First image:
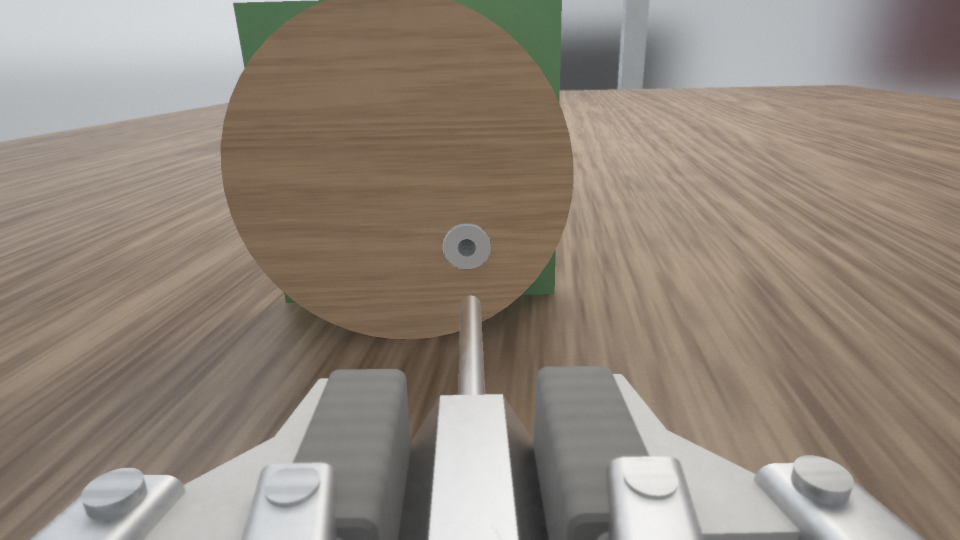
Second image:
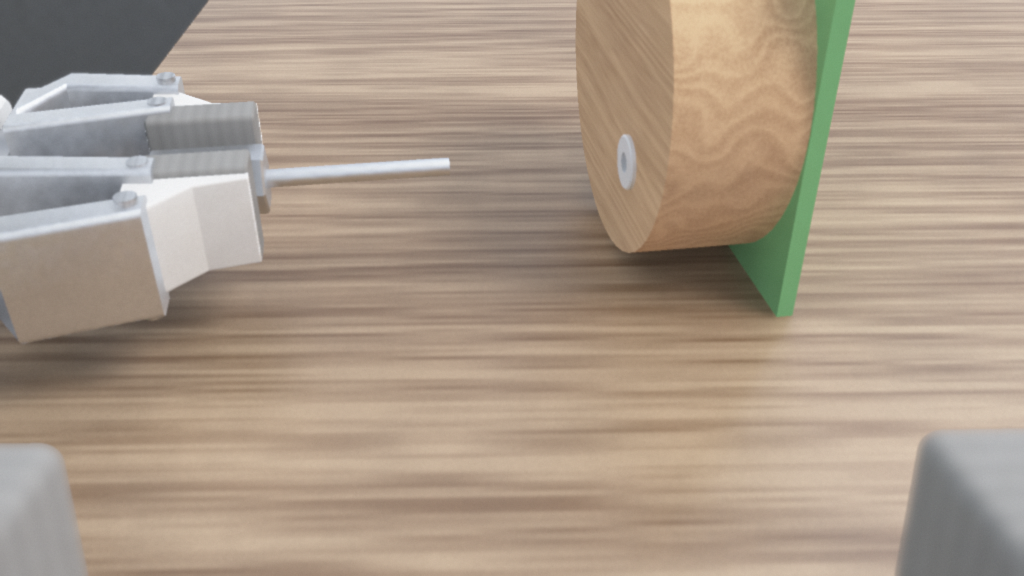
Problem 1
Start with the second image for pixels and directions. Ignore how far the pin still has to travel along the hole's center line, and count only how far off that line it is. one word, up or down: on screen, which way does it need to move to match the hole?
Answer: down
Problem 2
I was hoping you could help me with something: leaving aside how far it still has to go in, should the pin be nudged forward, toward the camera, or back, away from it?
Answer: back
